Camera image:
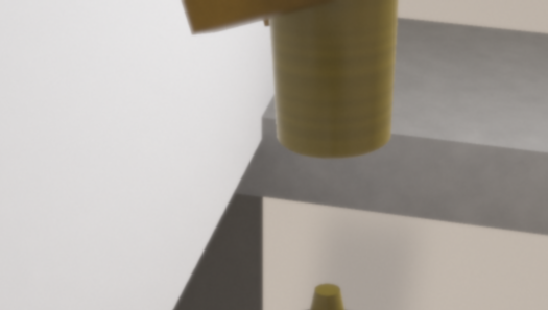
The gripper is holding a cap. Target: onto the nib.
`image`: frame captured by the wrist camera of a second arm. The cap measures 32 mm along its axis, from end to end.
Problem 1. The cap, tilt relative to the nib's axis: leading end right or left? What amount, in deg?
1.3° right

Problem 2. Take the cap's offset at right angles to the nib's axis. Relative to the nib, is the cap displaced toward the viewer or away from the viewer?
Away from the viewer

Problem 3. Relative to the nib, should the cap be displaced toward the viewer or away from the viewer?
Toward the viewer

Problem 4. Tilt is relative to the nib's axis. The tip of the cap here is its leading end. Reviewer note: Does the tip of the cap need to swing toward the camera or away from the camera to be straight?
The tip needs to swing 10.5° toward the camera.

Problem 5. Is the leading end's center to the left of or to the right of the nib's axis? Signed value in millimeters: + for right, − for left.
+0.7
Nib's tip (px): (327, 289)
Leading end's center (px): (333, 135)
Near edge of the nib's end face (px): (327, 295)
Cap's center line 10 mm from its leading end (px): (333, 72)
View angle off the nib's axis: 61.9°
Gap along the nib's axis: 25.5 mm
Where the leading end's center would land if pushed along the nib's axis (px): (331, 276)
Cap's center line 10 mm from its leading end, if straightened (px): (335, 70)
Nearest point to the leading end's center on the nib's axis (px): (329, 142)
